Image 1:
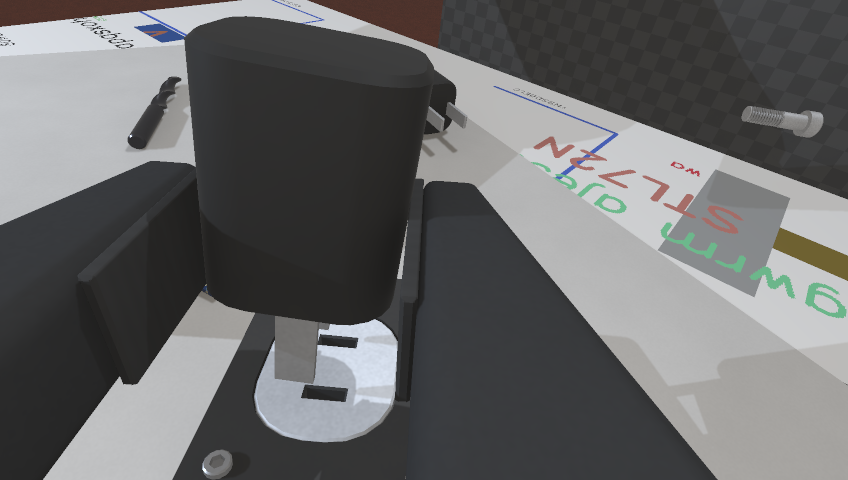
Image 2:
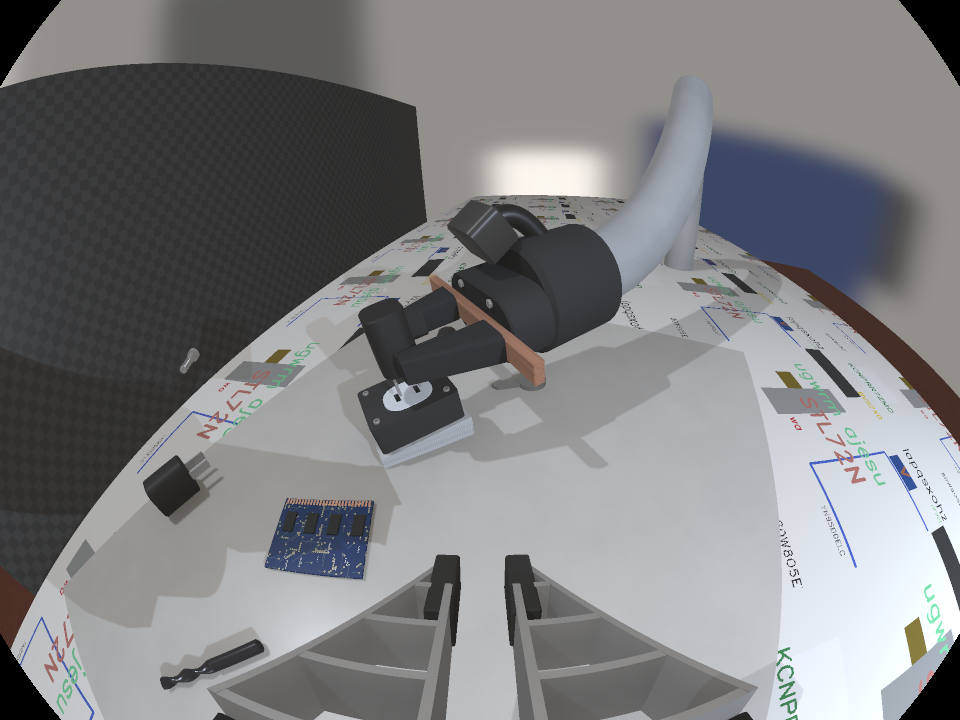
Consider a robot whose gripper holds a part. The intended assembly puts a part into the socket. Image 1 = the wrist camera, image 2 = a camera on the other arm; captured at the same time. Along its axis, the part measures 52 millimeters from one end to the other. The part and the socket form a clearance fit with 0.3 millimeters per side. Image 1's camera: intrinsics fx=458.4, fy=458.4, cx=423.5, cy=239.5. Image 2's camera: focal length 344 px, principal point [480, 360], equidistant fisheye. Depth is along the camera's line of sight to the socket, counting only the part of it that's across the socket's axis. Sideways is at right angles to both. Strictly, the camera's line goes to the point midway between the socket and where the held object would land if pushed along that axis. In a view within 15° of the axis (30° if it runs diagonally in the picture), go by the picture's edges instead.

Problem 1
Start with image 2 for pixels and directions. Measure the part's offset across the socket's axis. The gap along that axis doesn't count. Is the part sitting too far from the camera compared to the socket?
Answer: No
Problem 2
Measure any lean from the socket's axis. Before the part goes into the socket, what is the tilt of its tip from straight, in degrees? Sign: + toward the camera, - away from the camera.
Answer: +4°
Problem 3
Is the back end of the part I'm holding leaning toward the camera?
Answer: No.
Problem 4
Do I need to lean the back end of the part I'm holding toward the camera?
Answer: Yes.
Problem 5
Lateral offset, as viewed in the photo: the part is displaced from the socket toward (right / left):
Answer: Right
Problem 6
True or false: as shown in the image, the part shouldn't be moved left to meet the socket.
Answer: False
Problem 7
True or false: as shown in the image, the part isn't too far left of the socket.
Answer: True
